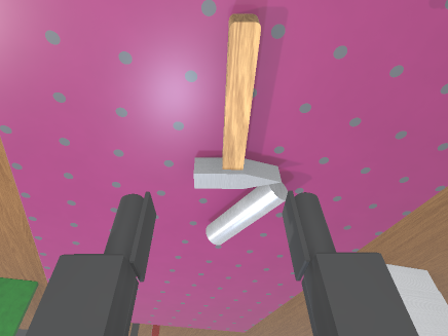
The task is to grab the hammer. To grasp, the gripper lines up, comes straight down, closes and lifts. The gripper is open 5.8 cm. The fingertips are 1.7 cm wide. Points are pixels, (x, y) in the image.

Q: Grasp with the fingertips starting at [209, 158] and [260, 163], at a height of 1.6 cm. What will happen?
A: It's held firmly, and lifts cleanly.
